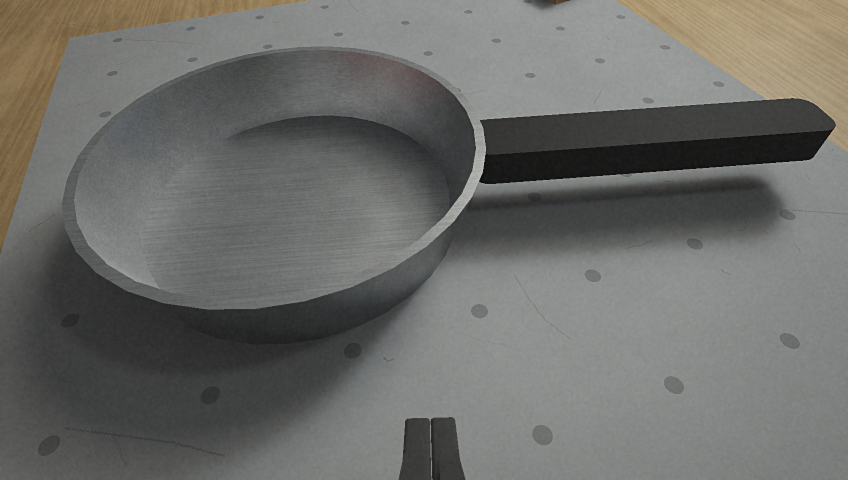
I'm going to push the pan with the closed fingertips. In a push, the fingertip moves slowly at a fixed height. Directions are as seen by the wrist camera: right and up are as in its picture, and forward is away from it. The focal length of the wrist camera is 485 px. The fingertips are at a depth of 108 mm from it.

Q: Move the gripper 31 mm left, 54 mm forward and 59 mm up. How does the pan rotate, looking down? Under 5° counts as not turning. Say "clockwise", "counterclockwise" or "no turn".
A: no turn
